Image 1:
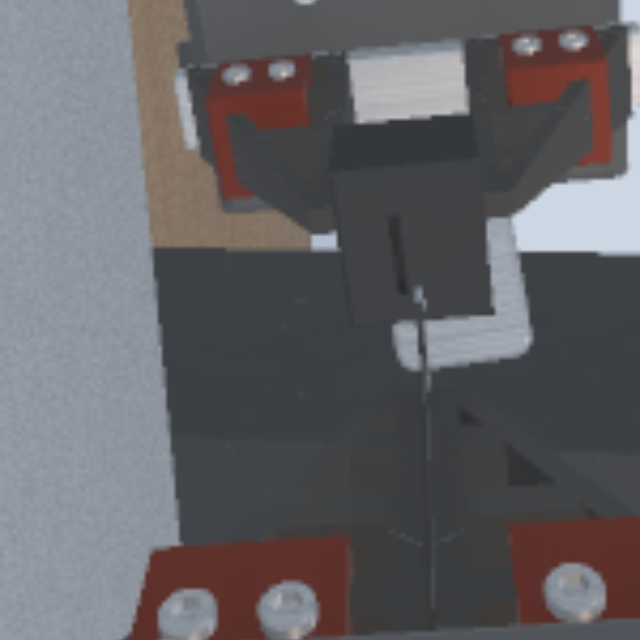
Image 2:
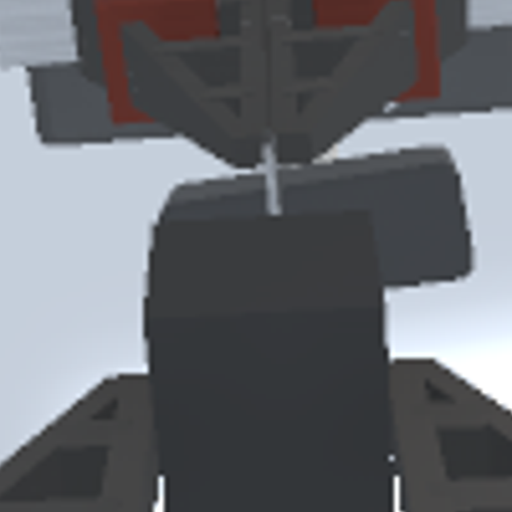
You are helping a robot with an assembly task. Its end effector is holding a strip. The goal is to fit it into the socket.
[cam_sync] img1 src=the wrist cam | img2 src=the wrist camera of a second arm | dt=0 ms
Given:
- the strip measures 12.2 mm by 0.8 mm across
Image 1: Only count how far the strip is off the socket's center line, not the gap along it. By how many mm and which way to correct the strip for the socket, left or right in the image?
3.1 mm left
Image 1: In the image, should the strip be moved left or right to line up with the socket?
Left
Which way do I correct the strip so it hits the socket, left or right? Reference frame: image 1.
left
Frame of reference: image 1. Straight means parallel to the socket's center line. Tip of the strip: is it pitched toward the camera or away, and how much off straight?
Away, 7.6°
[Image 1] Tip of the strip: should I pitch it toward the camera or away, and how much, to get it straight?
Toward, 7.6°
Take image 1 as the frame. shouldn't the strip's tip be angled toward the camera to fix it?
yes
